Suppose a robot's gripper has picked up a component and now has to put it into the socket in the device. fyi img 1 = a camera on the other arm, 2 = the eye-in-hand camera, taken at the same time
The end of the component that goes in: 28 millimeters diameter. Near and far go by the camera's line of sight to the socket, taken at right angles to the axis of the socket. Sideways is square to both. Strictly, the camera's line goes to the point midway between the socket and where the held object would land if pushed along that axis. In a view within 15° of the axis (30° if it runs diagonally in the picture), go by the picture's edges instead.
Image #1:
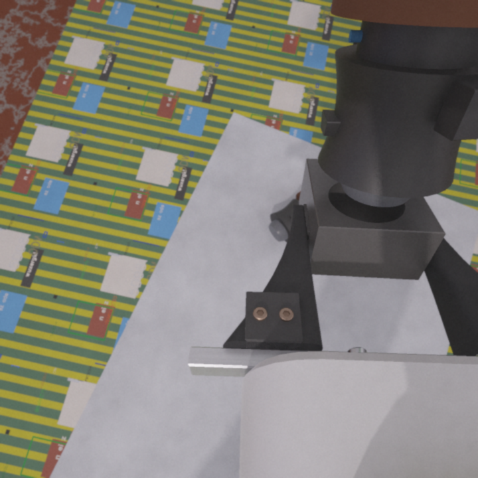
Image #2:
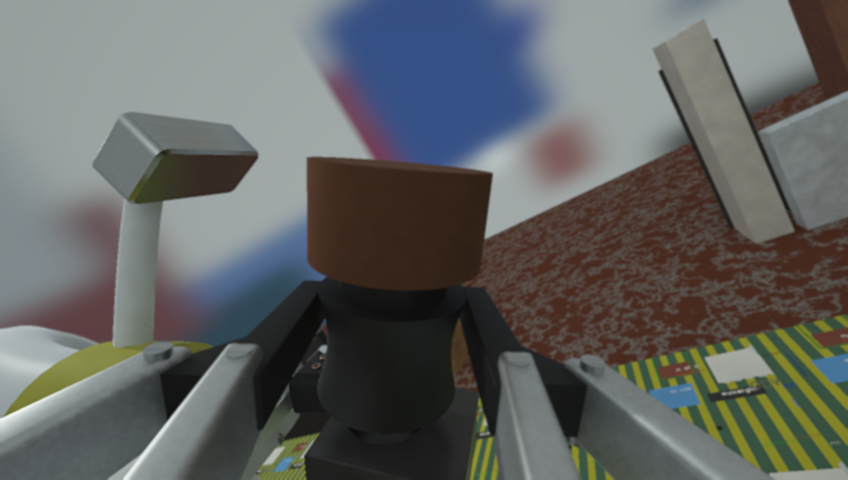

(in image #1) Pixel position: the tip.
(374, 189)
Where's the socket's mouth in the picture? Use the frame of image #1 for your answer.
(365, 199)
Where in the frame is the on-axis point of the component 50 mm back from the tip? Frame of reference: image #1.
(422, 32)
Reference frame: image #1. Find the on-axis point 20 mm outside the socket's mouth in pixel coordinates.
(382, 151)
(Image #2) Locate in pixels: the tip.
(386, 407)
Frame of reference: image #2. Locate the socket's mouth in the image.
(386, 411)
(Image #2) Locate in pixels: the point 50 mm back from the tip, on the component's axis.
(395, 270)
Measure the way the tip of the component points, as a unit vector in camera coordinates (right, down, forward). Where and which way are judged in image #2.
[-0.08, 0.96, 0.25]
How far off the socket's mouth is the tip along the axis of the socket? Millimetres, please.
4.0 mm
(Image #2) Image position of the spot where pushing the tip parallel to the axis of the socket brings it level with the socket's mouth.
(386, 416)
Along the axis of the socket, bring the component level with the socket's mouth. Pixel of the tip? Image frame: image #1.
(371, 198)
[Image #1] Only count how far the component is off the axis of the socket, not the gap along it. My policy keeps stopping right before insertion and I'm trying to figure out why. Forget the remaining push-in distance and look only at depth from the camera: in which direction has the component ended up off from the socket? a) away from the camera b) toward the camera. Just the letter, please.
a
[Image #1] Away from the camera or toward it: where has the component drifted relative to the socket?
Away from it
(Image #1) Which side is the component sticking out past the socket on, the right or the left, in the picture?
right
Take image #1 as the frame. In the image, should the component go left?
Yes
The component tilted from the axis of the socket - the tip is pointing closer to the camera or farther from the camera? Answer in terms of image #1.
Closer
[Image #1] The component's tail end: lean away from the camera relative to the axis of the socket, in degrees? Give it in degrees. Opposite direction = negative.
+3
